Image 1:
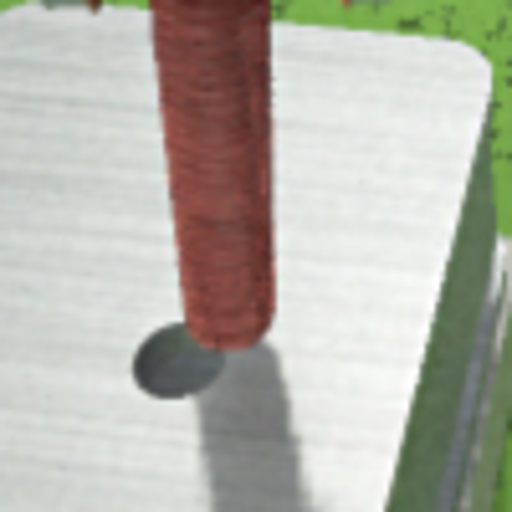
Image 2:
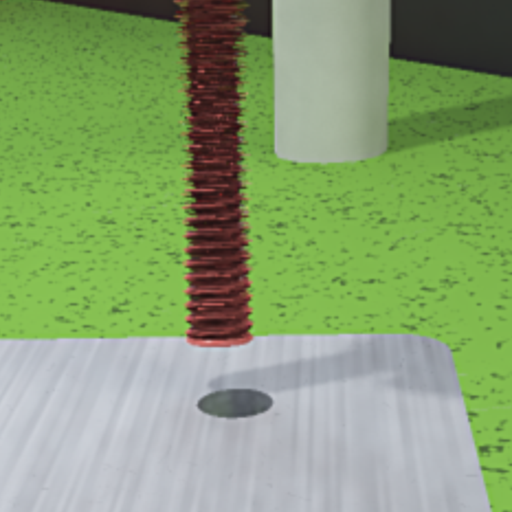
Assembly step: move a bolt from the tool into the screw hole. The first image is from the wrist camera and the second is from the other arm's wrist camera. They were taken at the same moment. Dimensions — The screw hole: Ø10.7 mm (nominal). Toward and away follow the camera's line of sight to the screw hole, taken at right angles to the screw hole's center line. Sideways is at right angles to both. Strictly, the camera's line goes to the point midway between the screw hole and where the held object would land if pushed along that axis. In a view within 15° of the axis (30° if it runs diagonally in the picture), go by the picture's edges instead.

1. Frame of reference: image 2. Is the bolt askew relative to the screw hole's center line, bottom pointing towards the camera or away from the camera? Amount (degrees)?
10.3 deg towards

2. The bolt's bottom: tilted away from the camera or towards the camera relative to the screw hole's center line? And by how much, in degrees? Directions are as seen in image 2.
10.3 deg towards

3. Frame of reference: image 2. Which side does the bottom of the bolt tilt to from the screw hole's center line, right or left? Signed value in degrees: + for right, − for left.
-0.9

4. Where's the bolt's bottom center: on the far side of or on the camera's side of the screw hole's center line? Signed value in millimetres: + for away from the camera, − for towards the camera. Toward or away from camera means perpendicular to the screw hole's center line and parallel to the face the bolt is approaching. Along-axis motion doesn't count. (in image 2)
+6.9

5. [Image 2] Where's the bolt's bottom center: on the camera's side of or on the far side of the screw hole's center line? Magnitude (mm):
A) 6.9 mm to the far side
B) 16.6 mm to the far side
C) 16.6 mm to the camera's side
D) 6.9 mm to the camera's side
A
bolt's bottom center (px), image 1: (230,316)
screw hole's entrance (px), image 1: (179,359)
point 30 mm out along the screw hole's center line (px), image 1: (103,192)
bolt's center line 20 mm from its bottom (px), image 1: (223,208)
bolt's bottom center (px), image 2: (219,341)
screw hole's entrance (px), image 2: (235,403)
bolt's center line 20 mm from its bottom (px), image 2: (216,198)
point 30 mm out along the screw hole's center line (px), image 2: (227,188)
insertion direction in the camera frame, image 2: [0.06, 0.90, 0.43]
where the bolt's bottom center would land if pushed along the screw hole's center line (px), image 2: (221,385)
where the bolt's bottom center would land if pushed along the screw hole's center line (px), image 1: (242,348)

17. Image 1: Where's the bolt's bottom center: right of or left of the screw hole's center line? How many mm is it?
6.8 mm right

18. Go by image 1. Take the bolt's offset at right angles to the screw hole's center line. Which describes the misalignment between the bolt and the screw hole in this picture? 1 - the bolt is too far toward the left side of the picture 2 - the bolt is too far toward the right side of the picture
2
